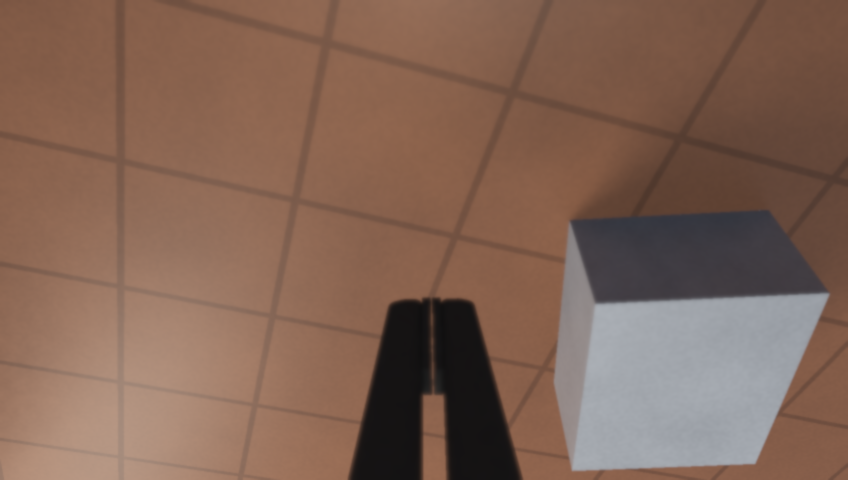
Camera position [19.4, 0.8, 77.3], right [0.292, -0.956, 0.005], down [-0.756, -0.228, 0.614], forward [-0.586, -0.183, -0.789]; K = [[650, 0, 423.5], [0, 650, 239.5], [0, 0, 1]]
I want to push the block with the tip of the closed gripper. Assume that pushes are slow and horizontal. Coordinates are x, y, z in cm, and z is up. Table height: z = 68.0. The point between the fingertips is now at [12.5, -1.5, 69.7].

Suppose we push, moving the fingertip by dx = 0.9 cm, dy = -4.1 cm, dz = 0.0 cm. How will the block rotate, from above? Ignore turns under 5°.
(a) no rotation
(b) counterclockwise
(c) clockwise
c
